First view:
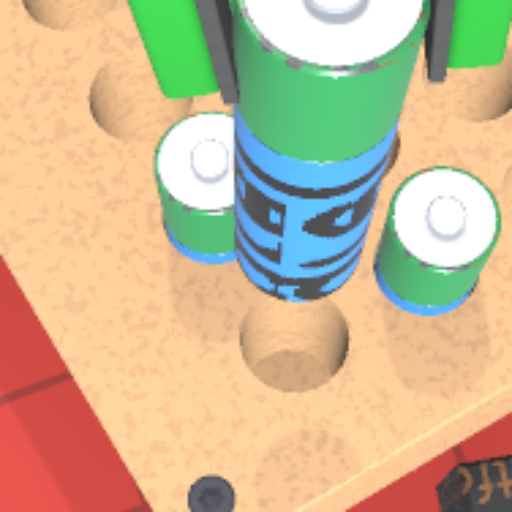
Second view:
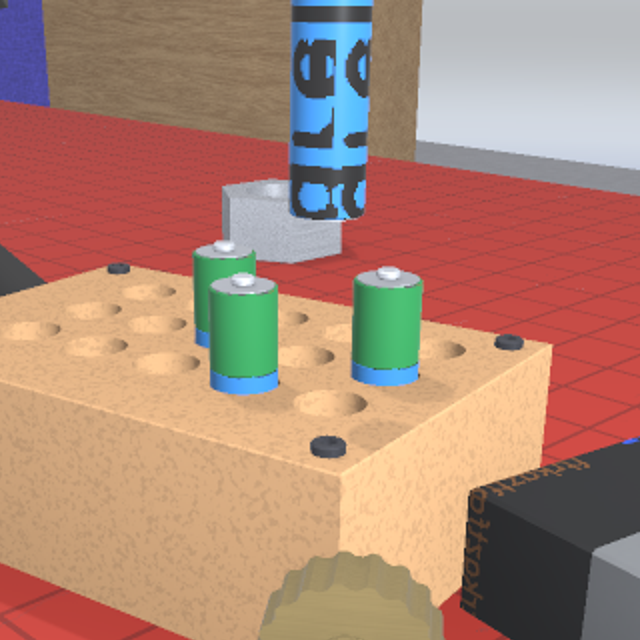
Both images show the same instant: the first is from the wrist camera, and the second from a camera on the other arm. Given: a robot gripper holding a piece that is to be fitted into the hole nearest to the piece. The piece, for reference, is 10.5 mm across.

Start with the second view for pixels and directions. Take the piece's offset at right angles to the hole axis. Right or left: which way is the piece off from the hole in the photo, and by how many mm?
Left, 1.0 mm
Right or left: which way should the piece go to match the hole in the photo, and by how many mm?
Right, 1.0 mm
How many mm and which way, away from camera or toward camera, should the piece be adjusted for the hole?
1.5 mm toward the camera.
